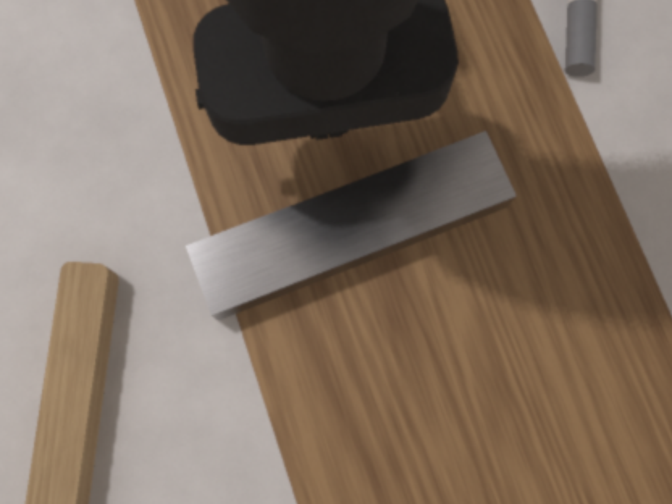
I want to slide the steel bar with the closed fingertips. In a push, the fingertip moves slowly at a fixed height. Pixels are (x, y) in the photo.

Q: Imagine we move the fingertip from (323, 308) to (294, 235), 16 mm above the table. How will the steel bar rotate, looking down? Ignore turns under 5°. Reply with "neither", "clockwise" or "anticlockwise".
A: clockwise
